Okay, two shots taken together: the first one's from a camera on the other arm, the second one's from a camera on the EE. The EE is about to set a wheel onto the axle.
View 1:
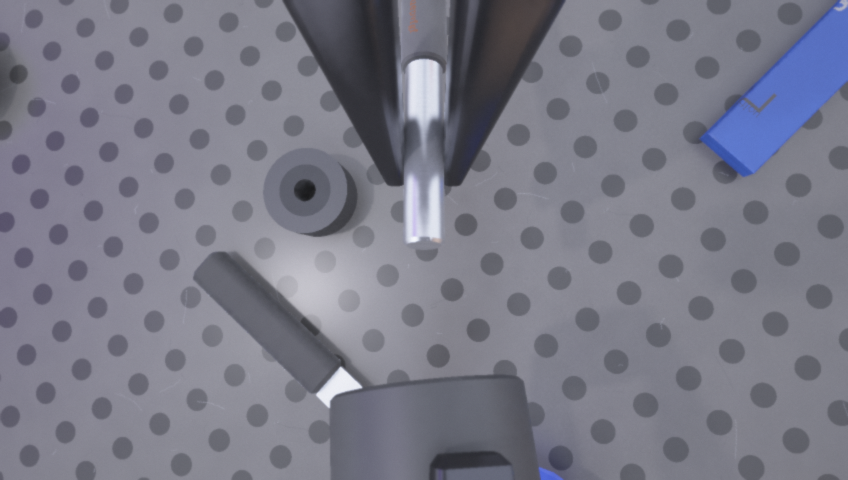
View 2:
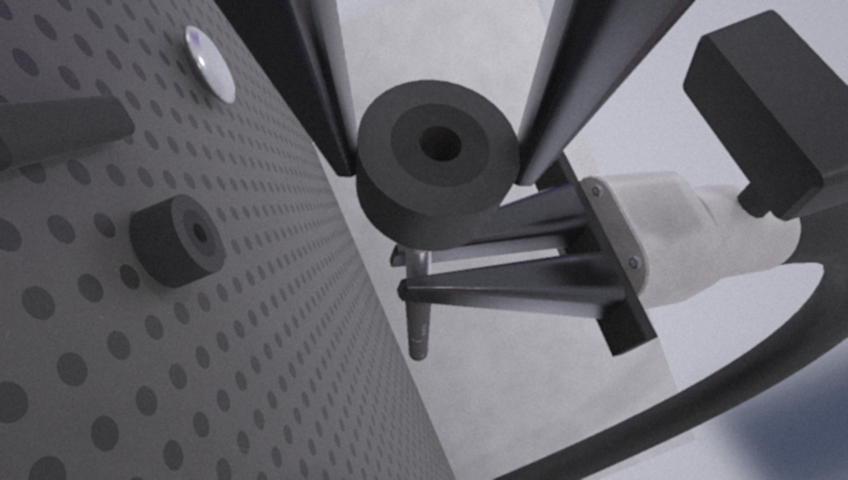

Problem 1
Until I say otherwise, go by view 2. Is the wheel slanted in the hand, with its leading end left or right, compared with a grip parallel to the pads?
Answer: Left
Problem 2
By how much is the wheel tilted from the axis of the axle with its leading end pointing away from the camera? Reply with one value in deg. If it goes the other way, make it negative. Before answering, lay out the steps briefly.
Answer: Leading end at (427, 187)
10 mm back along its center line: (433, 166)
If it were straight, that would be at (427, 164)
The difference has a component of 1.9 px towards the camera
At about 3.21 px/mm, that's 1.9 / 3.21 = 0.6 mm
Its back end leans asin(0.6 / 10) = 3° that way, so its leading end points away from the camera
Answer: 3
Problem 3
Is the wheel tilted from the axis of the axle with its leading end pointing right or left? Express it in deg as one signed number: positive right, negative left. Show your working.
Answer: Leading end at (427, 187)
10 mm back along its center line: (433, 166)
If it were straight, that would be at (427, 164)
The difference has a component of 5.7 px right
At about 3.98 px/mm, that's 5.7 / 3.98 = 1.4 mm
Its back end leans asin(1.4 / 10) = 8° that way, so its leading end points left
Answer: -8
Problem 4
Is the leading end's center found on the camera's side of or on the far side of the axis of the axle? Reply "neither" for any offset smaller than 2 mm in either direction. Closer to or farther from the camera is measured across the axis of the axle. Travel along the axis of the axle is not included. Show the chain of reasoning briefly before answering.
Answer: View 2: leading end at (427, 187), axle at (418, 239)
View 1: leading end at (426, 388), axle at (423, 245)
Let g be the gap along the axis, d the offset away from view 2's camera, and s the offset to the right in view 2
s ≈ 2.4 mm
In view 2 it looks 14.3 mm out along the axis: 0.47 g + 0.88 d - 0.02 s = 14.3
In view 1 it looks 28.7 mm out along the axis: 0.97 g - 0.07 d - 0.25 s = 28.7
Solving: g = 30.2 mm, d = 0.2 mm
Answer: neither
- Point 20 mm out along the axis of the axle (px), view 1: (423, 336)
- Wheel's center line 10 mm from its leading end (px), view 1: (432, 442)
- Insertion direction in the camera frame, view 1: [0.00, -0.96, 0.27]
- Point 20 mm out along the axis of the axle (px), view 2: (418, 207)
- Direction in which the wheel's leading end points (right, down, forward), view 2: [-0.15, 0.41, 0.90]
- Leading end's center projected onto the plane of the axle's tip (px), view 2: (425, 239)
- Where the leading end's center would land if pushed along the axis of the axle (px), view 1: (426, 242)
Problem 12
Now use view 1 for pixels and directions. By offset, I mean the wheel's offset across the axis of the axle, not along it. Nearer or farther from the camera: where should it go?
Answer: farther
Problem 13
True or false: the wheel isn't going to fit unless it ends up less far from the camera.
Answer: False
